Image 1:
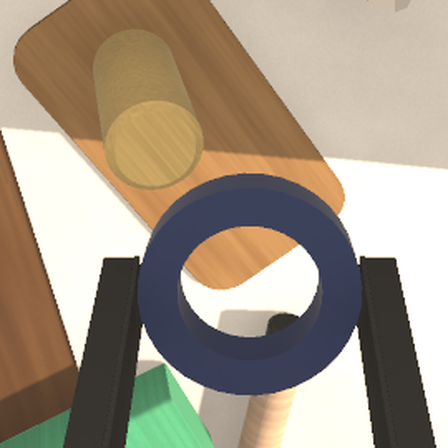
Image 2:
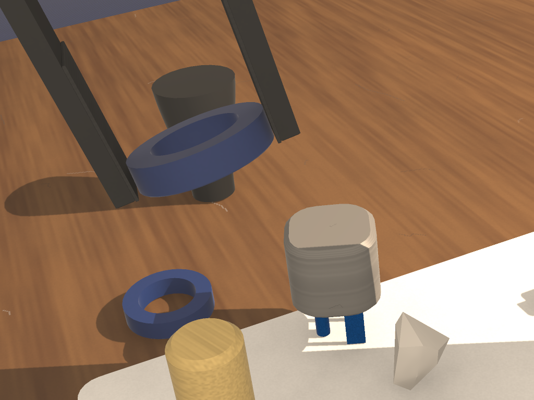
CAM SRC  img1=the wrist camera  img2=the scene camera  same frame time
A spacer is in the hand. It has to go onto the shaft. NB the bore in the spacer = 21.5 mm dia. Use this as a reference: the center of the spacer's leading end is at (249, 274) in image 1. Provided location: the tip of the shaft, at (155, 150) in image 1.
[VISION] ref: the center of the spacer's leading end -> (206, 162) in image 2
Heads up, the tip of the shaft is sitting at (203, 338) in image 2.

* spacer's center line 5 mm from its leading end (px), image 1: (249, 288)
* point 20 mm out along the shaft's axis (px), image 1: (168, 198)
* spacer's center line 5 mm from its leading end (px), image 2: (198, 142)
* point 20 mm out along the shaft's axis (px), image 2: (189, 274)
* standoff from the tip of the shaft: 48 mm
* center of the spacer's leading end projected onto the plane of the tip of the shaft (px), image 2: (237, 327)
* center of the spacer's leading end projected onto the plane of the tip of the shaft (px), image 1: (200, 140)

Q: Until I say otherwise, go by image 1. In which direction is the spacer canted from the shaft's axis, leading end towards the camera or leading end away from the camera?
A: away

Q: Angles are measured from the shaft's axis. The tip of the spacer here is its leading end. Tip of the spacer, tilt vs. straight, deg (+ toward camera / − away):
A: -13°

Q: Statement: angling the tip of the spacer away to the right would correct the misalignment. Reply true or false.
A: false

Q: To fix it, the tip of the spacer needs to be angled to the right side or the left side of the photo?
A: It needs to be angled to the left side.
